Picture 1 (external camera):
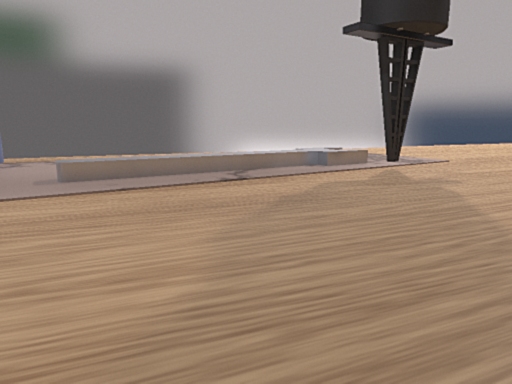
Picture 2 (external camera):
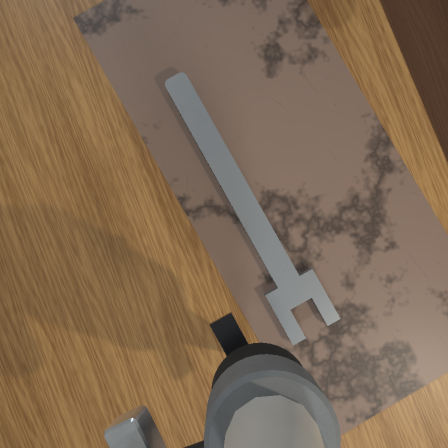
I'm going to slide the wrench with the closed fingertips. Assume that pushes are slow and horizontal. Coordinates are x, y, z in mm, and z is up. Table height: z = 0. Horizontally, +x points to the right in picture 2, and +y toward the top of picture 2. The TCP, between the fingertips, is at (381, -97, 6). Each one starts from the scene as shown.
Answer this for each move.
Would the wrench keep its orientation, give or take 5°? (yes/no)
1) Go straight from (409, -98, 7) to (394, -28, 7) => yes
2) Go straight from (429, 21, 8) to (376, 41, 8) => yes
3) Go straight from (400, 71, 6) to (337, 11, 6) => no
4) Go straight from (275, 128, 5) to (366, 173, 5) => no
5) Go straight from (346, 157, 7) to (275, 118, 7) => no
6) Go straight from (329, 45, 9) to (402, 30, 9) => yes
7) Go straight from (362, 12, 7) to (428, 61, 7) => no
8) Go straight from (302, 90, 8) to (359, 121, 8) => no
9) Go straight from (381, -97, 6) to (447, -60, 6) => no
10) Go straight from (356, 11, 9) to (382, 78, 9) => no
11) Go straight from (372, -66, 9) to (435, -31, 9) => no
